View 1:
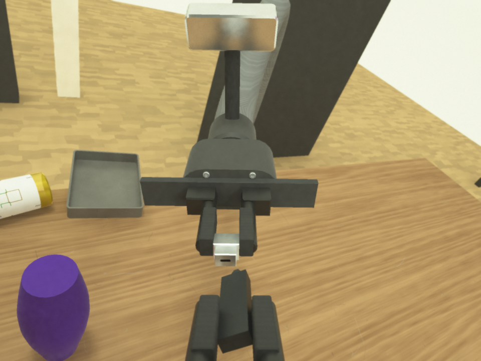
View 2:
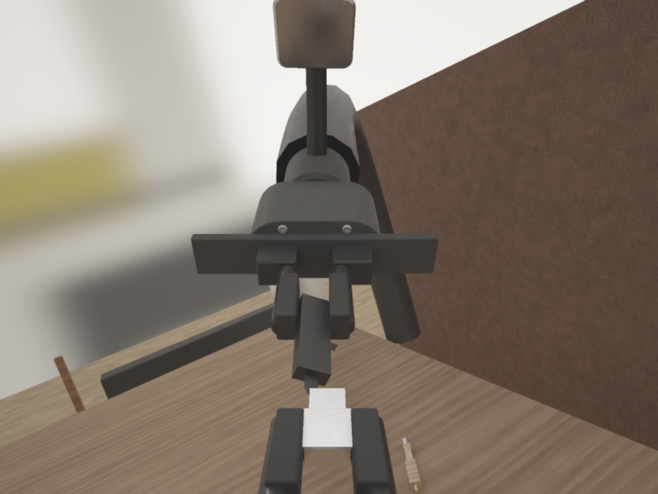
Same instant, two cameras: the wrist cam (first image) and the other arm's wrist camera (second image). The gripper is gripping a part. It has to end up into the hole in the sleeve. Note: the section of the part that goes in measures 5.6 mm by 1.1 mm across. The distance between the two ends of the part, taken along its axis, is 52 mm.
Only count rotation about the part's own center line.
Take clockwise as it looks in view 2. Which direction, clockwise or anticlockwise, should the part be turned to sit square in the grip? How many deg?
21 deg anticlockwise
